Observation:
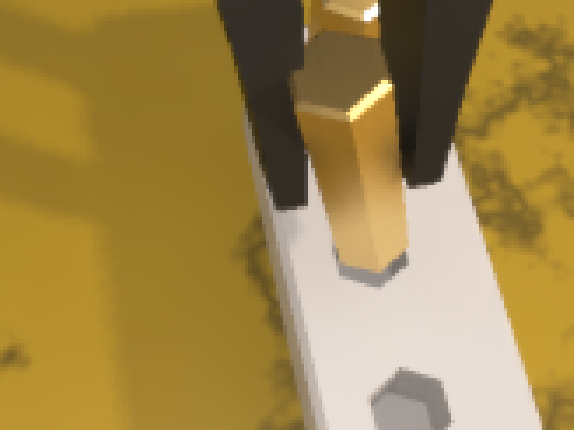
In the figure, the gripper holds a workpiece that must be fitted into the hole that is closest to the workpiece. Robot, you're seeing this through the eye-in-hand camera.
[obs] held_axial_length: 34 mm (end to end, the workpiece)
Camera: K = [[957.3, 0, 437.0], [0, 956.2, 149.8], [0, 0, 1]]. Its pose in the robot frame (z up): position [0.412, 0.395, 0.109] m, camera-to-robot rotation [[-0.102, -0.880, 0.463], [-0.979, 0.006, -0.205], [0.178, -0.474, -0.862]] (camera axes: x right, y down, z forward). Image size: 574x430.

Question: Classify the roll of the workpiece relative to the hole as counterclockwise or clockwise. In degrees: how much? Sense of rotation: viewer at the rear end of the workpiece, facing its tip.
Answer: 0 deg
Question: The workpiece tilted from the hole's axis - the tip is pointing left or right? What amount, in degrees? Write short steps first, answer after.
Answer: Tip at (371, 237)
30 mm back along its center line: (343, 99)
If it were straight, that would be at (416, 85)
The difference has a component of 65.8 px left
At about 12.95 px/mm, that's 65.8 / 12.95 = 5.1 mm
Its rear end leans asin(5.1 / 30) = 10° that way, so its tip points right
=> Right, 10 deg
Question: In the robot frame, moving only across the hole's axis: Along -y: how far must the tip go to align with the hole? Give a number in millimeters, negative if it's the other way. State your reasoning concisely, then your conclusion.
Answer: Move right ≈ 0.3 mm, along [-0.33, -0.94, 0.00]
Move farther from the camera ≈ 0.7 mm, along [0.94, -0.33, 0.00]
y: 0.3 × -0.94 + 0.7 × -0.33 = -0.5 mm
=> 0.5
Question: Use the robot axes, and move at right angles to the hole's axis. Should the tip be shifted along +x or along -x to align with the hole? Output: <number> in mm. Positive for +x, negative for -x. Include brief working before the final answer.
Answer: Move right ≈ 0.3 mm, along [-0.33, -0.94, 0.00]
Move farther from the camera ≈ 0.7 mm, along [0.94, -0.33, 0.00]
x: 0.3 × -0.33 + 0.7 × 0.94 = 0.6 mm
=> 0.6
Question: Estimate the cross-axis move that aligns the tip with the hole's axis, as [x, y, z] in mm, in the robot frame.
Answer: [0.6, -0.5, 0.0]
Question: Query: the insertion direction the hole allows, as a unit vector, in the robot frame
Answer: [0.00, 0.00, -1.00]
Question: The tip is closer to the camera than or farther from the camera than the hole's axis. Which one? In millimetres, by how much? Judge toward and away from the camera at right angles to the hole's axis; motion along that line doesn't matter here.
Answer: Closer, 0.7 mm
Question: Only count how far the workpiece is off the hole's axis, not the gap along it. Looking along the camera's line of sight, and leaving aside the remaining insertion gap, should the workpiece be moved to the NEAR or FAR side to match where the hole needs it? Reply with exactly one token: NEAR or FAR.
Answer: FAR
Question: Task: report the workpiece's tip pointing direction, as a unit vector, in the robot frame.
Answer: [0.03, -0.19, -0.98]
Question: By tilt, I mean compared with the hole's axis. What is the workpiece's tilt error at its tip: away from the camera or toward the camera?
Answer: The tip is off by 5° away from the camera.
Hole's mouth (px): (370, 250)
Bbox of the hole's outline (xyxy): [331, 215, 408, 287]
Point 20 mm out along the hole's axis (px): (395, 167)
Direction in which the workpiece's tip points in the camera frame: [0.01, 0.44, 0.90]
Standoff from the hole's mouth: 5.0 mm
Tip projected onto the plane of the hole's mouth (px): (365, 255)
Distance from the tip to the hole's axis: 0.8 mm
